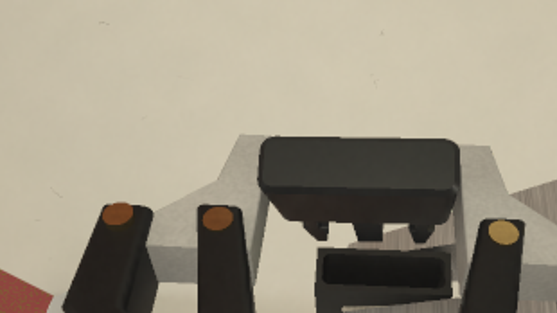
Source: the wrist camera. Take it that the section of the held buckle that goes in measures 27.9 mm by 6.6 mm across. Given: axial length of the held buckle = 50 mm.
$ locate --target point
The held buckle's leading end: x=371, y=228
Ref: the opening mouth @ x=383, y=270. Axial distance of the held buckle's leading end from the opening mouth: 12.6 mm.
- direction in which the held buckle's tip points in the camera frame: [0.07, 0.27, 0.96]
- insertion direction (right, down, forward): [-0.01, 0.56, 0.83]
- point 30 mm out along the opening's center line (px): x=391, y=205
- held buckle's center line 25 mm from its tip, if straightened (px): x=375, y=165
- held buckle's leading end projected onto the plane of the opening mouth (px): x=369, y=253

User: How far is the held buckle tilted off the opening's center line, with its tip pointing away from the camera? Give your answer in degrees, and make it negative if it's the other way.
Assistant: 19

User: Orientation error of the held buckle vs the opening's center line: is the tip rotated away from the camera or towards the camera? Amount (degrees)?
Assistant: away, 19°

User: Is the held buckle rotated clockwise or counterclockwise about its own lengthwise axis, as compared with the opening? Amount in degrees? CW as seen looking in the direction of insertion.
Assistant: clockwise, 1°

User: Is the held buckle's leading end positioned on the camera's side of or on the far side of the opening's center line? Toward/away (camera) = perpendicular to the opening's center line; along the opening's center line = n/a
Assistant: far side

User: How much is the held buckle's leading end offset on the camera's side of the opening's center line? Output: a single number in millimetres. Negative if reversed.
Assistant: -4.2

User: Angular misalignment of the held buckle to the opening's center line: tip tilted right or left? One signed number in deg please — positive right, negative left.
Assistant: 3

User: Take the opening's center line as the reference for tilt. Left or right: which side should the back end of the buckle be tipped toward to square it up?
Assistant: Right
